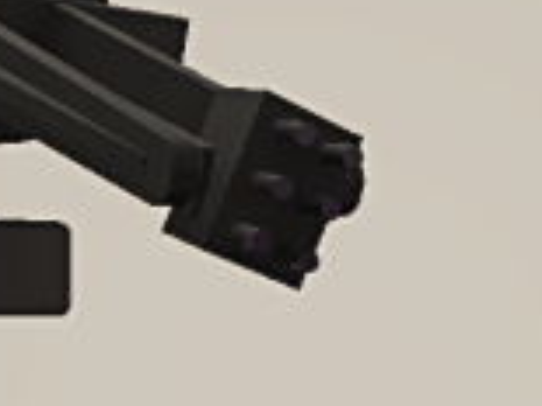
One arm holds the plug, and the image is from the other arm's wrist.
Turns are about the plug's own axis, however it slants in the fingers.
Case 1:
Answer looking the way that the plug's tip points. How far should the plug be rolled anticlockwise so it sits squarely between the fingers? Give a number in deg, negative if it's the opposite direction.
-18

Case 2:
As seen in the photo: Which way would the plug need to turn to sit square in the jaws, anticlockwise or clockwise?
anticlockwise

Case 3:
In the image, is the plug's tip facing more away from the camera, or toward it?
toward

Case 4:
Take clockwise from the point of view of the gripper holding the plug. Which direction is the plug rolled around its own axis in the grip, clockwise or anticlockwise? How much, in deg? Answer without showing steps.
anticlockwise, 18 deg
